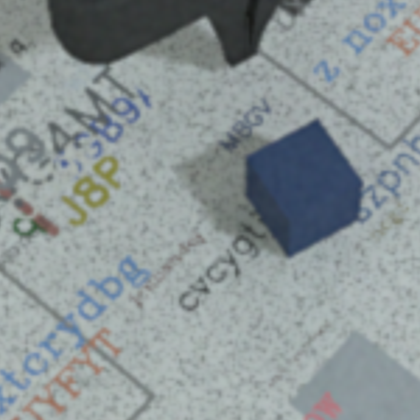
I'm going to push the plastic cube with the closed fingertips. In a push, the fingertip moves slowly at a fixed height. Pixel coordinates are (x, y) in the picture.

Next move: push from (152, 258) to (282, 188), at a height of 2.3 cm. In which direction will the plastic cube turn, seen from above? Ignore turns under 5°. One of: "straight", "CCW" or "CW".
straight
